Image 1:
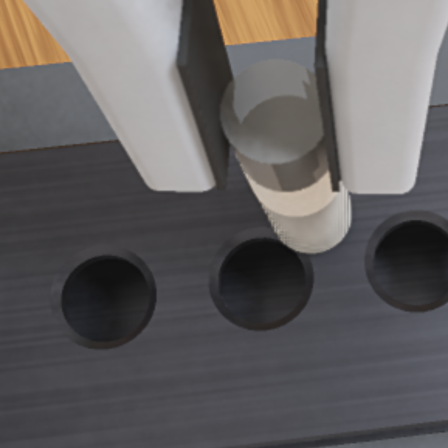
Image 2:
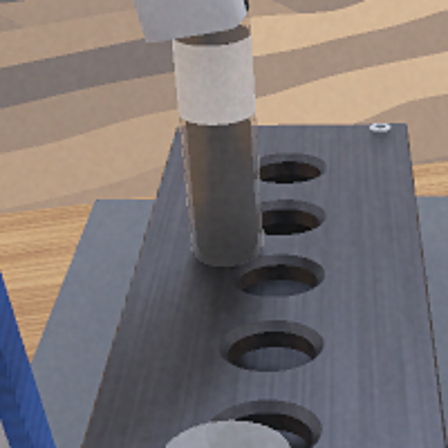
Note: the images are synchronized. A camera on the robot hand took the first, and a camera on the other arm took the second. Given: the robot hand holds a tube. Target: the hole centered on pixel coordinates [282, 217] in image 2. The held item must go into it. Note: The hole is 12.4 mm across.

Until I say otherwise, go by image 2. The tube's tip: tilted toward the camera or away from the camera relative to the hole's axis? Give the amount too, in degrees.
1 degree away

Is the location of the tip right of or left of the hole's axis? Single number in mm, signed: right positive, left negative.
-9.3

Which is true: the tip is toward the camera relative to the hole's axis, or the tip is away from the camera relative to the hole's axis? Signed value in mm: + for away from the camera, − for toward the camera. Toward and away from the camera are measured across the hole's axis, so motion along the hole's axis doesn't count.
-13.3

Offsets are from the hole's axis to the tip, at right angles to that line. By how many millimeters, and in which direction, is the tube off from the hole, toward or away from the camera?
13.3 mm toward the camera

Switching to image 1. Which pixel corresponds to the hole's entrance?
(416, 260)

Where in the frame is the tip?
(312, 215)

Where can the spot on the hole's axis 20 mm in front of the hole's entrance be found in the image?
(419, 230)

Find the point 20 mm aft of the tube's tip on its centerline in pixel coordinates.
(299, 178)

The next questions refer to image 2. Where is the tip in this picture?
(228, 252)

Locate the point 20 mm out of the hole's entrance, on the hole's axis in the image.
(278, 103)

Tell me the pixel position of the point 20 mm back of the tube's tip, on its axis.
(219, 134)

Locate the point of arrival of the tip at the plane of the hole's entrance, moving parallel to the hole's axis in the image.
(228, 253)

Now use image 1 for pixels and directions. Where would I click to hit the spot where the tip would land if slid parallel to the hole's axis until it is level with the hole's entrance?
(312, 215)
